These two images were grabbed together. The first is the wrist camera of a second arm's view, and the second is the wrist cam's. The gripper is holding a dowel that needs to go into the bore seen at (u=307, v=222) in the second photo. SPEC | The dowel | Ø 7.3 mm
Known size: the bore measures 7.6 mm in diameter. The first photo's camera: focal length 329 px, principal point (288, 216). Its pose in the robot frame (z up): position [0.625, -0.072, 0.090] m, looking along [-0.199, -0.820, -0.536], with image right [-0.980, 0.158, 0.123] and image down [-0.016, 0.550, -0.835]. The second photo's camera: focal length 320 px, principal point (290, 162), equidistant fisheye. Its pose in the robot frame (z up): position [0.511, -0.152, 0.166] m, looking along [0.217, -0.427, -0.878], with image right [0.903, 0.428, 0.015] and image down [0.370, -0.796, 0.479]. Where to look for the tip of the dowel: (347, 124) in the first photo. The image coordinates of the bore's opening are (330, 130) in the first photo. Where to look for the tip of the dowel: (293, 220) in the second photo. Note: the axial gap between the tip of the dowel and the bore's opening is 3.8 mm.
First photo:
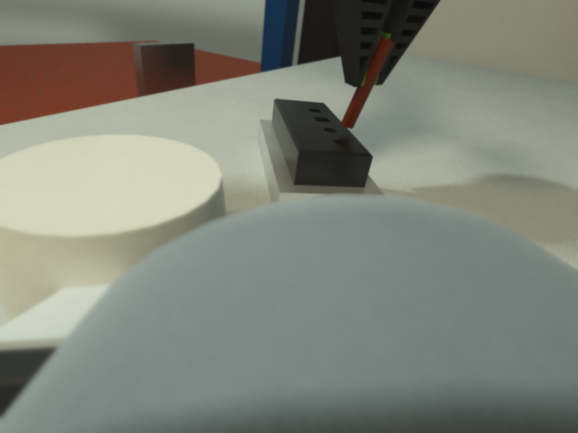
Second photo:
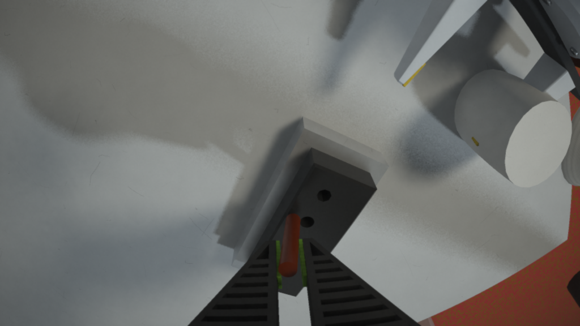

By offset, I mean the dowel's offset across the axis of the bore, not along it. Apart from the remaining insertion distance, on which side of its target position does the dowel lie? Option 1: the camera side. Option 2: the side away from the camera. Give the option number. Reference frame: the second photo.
1
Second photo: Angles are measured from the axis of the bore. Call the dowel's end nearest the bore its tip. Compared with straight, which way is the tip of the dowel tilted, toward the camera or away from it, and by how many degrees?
Away from the camera, 13°
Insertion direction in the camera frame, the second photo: [-0.01, -0.48, 0.88]
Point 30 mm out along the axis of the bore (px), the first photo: (341, 71)
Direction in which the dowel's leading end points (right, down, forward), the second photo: [0.06, -0.27, 0.96]
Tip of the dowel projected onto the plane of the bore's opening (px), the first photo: (345, 131)
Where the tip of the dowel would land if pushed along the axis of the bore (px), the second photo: (293, 215)
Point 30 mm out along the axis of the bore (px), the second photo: (310, 263)
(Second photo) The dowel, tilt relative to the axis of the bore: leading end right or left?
Right
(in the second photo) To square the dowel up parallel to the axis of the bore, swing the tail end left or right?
Right
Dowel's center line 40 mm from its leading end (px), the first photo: (382, 49)
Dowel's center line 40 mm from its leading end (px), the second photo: (288, 263)
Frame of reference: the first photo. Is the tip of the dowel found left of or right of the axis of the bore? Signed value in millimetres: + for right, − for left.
9
